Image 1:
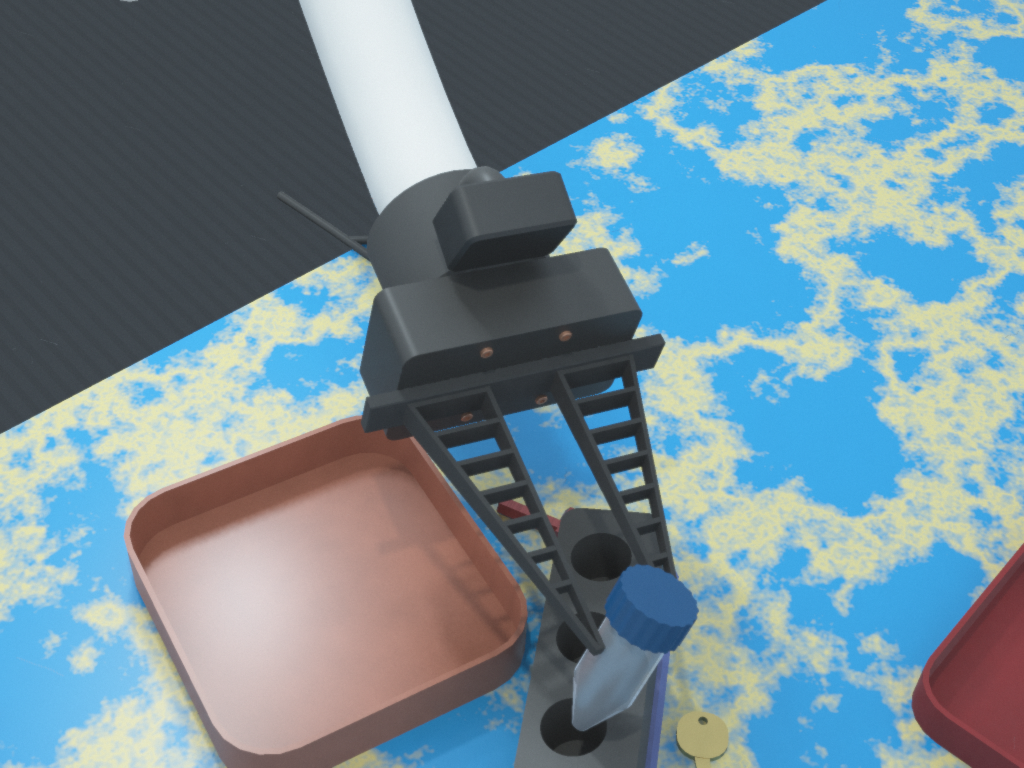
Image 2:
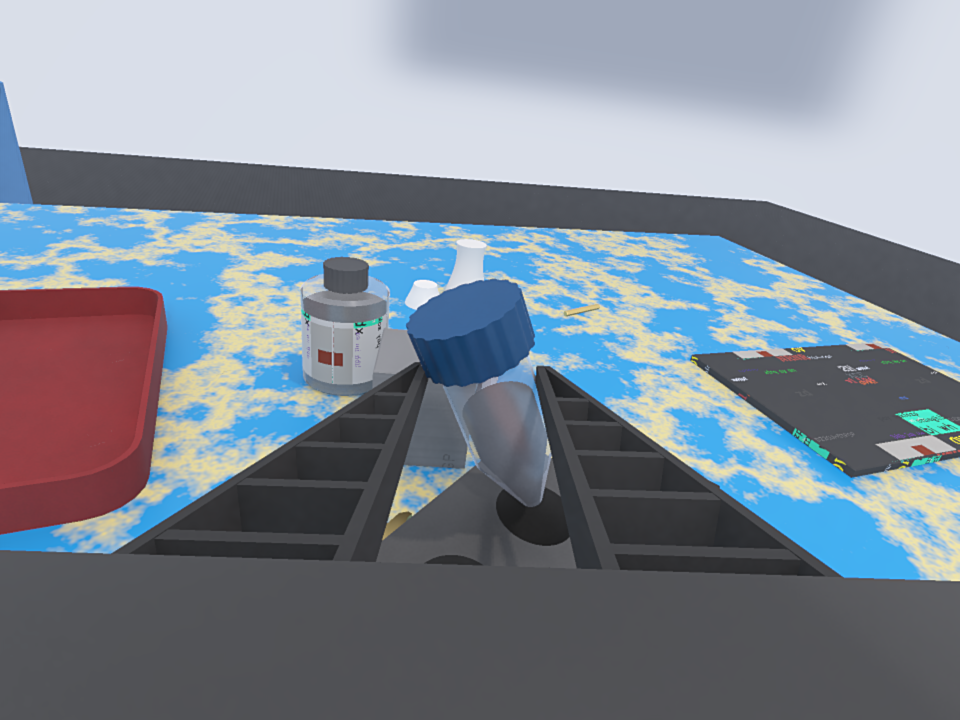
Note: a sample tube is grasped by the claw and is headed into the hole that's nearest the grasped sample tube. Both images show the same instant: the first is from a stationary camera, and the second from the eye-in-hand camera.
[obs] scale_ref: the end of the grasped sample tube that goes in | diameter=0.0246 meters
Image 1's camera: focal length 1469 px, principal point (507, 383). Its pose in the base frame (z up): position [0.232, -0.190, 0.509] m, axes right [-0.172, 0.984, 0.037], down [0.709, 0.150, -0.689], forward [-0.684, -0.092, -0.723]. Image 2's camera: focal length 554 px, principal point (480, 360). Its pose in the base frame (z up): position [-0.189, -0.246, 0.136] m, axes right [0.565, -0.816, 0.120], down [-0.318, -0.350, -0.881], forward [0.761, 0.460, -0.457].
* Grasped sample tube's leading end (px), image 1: (579, 724)
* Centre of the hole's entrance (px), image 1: (573, 726)
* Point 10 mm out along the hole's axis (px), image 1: (572, 712)
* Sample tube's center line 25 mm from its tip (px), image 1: (607, 679)
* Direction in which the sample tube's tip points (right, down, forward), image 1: [-0.39, 0.78, 0.50]
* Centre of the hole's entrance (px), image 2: (535, 512)
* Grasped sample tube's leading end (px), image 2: (532, 499)
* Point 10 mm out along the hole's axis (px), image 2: (544, 489)
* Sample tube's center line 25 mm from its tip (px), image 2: (510, 439)
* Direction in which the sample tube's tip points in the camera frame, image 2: [0.30, 0.82, 0.48]
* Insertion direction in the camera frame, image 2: [-0.22, 0.83, 0.51]
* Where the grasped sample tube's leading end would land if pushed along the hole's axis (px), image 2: (529, 506)
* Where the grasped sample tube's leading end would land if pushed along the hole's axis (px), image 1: (580, 729)
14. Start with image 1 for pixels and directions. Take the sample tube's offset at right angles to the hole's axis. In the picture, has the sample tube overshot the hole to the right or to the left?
It has overshot to the right.
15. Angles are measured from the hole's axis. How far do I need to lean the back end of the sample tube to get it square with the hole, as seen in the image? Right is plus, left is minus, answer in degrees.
-28°
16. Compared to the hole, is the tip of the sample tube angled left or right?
Left.
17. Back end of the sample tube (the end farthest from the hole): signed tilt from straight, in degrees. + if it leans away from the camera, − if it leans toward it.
12°
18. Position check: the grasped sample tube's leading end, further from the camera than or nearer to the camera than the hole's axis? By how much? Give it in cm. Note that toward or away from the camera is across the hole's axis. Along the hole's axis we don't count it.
Nearer, 0.12 cm
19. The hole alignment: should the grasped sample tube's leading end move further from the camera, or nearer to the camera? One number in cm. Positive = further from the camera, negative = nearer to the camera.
0.12
